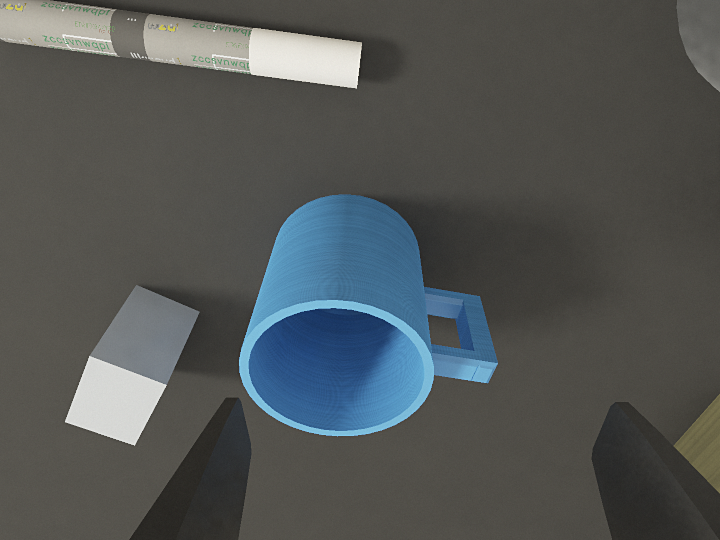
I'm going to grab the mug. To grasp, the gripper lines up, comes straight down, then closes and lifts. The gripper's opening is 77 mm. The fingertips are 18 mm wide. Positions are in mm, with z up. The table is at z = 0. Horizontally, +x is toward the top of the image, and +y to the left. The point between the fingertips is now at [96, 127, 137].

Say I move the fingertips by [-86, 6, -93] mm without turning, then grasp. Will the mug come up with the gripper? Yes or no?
No

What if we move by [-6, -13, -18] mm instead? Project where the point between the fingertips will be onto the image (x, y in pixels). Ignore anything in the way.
[466, 381]
